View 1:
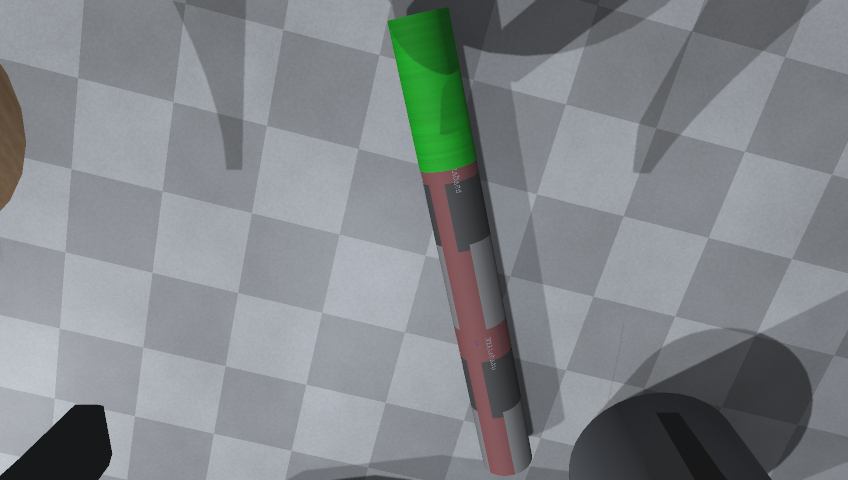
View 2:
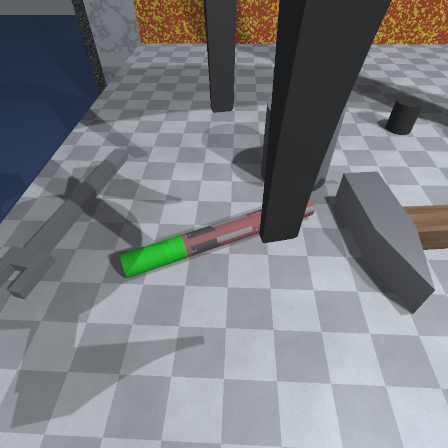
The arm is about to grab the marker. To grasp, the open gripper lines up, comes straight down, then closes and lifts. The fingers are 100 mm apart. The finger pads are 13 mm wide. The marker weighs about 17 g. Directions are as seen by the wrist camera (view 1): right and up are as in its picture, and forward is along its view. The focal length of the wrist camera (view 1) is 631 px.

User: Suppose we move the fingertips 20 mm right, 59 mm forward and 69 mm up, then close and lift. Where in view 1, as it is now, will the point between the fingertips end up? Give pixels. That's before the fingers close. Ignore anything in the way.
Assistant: (462, 122)

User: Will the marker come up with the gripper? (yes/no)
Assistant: yes

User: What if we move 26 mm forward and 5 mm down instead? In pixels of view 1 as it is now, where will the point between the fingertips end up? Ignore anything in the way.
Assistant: (385, 419)

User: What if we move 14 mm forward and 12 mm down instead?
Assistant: (381, 471)

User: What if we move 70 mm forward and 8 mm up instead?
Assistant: (394, 335)
